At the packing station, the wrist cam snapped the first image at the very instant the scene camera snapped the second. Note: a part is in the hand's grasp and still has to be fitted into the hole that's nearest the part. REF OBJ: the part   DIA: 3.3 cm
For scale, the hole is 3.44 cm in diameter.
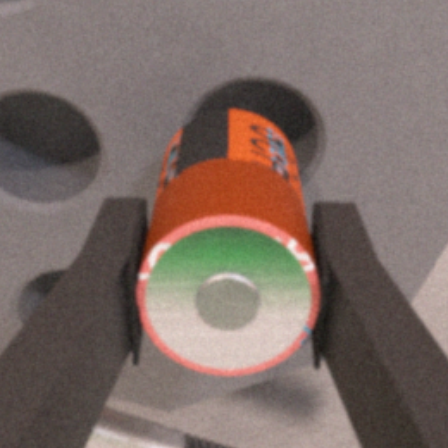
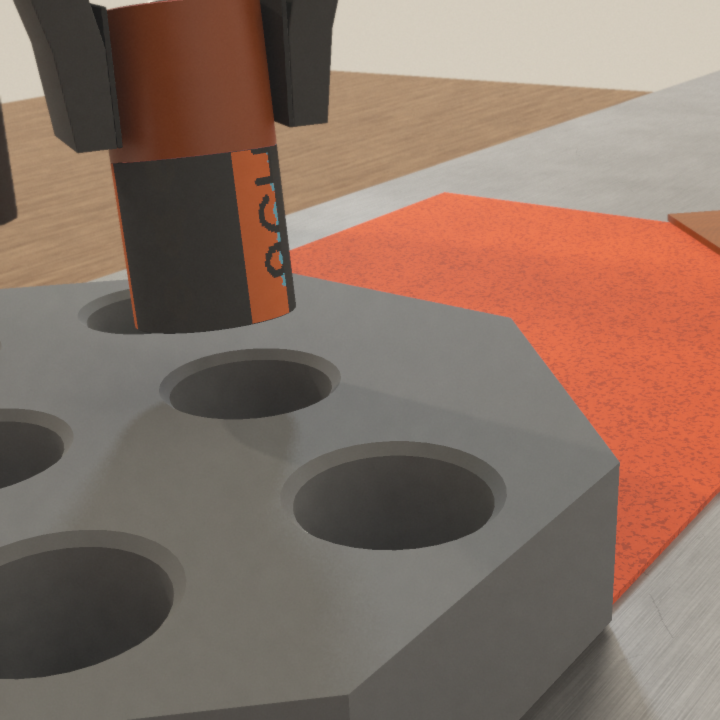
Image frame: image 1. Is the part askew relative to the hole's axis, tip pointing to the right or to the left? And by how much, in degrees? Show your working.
Tip at (229, 173)
50 mm back along its center line: (228, 270)
If it were straight, that would be at (226, 306)
The difference has a component of 2.5 px to the right
At about 5.17 px/mm, that's 2.5 / 5.17 = 0.5 mm
Its back end leans asin(0.5 / 50) = 1° that way, so its tip points to the left
Answer: Left, 1°
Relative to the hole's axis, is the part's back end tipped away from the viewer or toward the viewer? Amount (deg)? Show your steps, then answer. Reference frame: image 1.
If it were straight, the part would be seen about 31° from end-on
It's seen about 22° from end-on
Its back end leans 31 - 22 = 9° toward the viewer, so its tip points away from the viewer
Answer: Toward, 9°
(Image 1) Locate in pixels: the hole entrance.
(253, 143)
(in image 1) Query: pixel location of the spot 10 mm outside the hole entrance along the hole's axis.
(253, 163)
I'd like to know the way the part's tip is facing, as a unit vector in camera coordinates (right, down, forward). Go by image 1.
[0.03, -0.41, 0.91]
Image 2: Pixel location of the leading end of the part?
(216, 316)
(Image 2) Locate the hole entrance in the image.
(250, 381)
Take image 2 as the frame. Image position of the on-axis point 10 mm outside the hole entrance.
(246, 337)
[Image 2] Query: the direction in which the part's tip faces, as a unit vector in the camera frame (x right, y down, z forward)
[0.10, 0.97, 0.22]
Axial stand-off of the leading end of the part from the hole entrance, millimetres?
15.5 mm
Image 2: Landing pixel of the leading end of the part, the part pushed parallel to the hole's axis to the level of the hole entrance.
(222, 386)
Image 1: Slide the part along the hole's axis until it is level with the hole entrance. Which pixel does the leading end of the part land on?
(230, 142)
